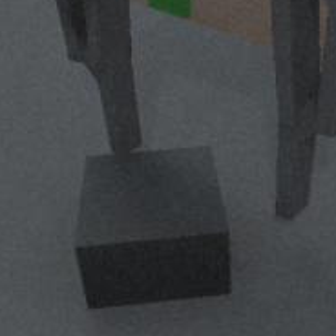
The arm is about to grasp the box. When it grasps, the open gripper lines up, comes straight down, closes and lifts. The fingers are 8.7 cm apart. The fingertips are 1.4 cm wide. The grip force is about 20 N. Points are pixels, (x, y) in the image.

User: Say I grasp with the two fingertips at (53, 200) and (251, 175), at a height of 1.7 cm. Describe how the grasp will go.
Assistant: It's held firmly, and lifts cleanly.
